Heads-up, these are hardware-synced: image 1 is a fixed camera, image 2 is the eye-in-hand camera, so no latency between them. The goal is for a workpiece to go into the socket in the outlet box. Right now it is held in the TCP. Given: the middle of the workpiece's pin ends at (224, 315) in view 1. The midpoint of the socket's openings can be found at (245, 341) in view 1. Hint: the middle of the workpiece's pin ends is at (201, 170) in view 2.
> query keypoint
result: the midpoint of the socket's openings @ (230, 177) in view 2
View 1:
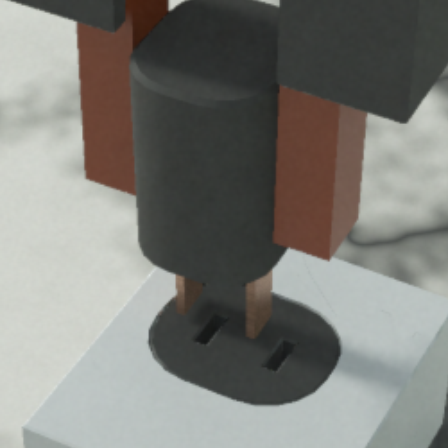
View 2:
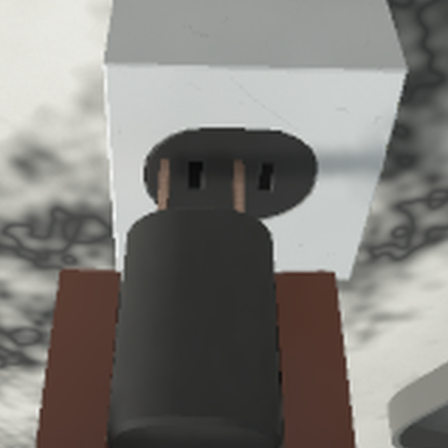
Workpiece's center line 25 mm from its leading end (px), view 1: (223, 198)
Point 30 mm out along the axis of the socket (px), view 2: (234, 320)
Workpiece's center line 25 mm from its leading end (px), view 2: (198, 289)
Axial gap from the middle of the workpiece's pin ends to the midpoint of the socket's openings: 1.0 mm
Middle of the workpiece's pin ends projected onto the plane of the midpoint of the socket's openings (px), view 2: (201, 166)
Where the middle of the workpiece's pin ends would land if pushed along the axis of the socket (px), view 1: (224, 319)

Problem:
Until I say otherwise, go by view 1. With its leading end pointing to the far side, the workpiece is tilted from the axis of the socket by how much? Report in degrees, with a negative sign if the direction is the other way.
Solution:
0

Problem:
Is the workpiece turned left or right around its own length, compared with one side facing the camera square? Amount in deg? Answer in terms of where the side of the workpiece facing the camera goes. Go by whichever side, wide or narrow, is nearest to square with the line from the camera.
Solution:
Left, 27°

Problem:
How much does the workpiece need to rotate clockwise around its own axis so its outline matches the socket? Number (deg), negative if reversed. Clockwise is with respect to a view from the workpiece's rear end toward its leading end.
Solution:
1

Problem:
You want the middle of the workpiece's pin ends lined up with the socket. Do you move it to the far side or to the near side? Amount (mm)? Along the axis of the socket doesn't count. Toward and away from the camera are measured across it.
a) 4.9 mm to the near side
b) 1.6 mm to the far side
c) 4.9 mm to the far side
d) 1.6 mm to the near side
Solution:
a

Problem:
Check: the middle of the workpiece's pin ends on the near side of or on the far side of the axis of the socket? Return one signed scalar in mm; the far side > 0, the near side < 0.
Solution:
4.9
